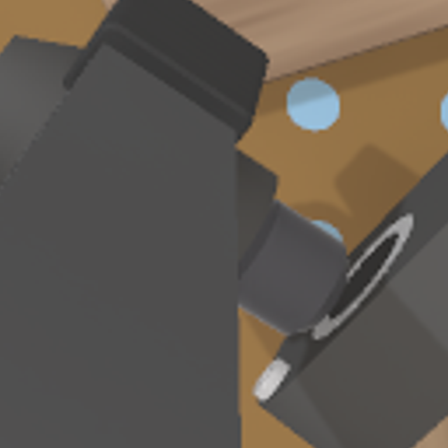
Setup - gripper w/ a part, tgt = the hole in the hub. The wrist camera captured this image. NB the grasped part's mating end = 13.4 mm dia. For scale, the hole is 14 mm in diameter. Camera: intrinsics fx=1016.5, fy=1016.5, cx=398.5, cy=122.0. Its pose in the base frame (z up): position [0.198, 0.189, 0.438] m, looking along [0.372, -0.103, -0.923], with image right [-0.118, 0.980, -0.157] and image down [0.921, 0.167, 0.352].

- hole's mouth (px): x=363, y=275
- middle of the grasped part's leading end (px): x=325, y=295
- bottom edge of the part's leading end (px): x=304, y=327
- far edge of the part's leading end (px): x=316, y=288
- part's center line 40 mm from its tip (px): x=42, y=116
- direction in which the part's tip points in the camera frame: [0.78, 0.56, 0.30]
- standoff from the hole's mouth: 2.5 mm
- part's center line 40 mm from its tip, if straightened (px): x=68, y=89
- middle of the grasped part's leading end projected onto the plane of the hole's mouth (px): x=341, y=308

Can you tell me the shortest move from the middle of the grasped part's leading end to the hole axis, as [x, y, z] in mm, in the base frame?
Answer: [-2.6, 1.7, -4.3]

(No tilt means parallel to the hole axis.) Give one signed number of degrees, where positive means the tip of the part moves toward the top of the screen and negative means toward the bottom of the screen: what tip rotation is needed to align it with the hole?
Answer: -5.7

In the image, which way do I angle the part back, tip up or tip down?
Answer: Tip down

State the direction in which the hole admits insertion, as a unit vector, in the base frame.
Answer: [0.54, 0.84, 0.00]

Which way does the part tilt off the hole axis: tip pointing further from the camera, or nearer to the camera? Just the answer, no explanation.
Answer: further

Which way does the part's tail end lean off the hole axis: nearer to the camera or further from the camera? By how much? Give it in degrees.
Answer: nearer, 10.2°

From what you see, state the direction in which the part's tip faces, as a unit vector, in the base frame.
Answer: [0.53, 0.82, -0.20]

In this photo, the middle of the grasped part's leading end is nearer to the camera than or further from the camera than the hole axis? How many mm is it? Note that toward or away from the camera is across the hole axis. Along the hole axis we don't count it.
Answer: Can't tell exactly from this view: probably between 10.0 mm nearer and 1.0 mm further. A closer look or another angle would help.
